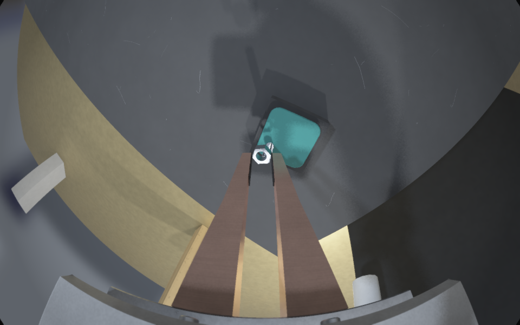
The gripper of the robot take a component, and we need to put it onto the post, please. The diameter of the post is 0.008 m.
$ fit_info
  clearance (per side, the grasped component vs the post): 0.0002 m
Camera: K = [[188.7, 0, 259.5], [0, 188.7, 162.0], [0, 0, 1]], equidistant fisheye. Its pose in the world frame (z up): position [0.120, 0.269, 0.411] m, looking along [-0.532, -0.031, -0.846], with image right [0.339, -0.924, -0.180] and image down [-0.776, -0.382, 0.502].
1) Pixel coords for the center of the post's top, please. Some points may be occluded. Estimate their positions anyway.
(265, 159)

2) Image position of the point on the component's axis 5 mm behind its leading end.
(261, 155)

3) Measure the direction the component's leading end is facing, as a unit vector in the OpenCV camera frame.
[0.15, -0.52, 0.84]

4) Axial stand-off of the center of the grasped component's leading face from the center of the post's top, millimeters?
7.5 mm

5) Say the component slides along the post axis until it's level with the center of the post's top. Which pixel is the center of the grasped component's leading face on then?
(264, 147)

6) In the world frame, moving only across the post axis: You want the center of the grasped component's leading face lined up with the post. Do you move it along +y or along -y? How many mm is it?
-y, 5.1 mm

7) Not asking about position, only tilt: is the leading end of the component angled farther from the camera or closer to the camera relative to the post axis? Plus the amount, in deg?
Can't tell exactly from this view: probably between 20 degrees closer and 8 degrees farther. A closer look or another angle would help.

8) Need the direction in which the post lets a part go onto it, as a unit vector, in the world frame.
[0.00, 0.00, -1.00]

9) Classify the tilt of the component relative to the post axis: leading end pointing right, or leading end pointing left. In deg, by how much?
Can't tell exactly from this view: somewhere between 15 degrees left and 13 degrees right. I'd look again from closer, or from another side.

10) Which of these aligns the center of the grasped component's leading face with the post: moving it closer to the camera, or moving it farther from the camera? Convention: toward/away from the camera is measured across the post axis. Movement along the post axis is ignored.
farther

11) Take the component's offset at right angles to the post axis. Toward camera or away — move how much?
10.6 mm away from the camera.

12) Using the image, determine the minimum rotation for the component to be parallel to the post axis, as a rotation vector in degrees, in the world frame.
[-2, 1, 0]

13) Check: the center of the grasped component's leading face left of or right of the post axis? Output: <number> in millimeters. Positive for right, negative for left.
-4.3

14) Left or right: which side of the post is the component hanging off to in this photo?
left

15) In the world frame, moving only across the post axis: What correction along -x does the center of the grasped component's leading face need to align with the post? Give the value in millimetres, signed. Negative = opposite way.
10.2
